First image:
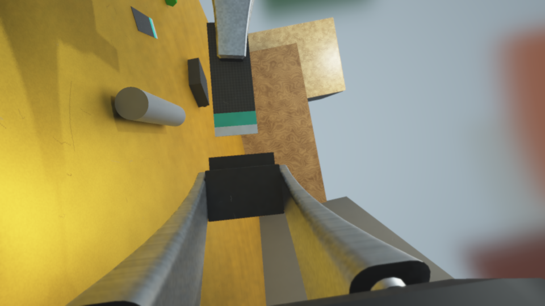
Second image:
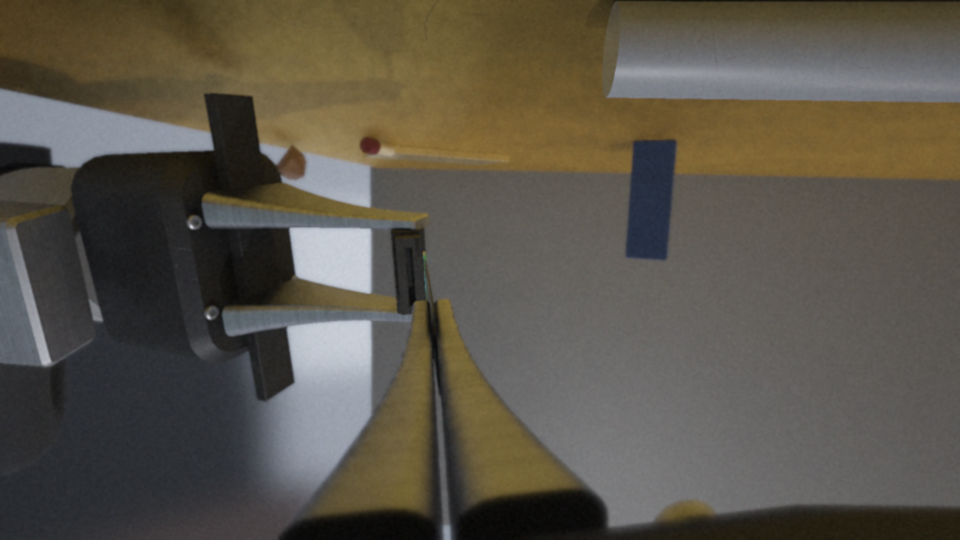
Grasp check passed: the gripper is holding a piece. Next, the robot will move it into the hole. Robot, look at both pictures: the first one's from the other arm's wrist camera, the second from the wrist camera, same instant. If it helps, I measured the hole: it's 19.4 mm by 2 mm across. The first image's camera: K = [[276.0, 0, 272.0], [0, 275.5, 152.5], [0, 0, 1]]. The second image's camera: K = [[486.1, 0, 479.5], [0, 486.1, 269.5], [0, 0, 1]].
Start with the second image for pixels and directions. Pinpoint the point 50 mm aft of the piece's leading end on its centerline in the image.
(436, 348)
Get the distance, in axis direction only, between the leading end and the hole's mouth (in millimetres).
9.9 mm
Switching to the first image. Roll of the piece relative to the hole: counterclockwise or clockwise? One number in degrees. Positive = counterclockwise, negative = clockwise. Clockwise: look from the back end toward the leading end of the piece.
0
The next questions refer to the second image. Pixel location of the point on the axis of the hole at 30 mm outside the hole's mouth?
(409, 308)
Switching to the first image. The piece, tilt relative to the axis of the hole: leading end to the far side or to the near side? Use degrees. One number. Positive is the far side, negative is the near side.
-1
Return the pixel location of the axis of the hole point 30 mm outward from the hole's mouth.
(235, 85)
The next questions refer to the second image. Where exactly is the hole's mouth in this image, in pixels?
(410, 277)
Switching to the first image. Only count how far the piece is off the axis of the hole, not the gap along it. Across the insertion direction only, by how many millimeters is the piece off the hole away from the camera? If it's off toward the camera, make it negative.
+4.8 mm
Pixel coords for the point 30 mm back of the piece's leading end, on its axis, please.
(230, 69)
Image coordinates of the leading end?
(236, 135)
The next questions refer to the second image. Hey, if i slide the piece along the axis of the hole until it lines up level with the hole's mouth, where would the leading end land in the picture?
(425, 272)
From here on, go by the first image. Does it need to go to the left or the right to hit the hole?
right
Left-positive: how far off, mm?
1.3 mm
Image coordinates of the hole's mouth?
(241, 156)
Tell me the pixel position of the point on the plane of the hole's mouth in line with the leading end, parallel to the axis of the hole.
(238, 158)
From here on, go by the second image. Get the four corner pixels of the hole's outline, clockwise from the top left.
(405, 247), (411, 247), (415, 305), (409, 305)
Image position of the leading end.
(425, 280)
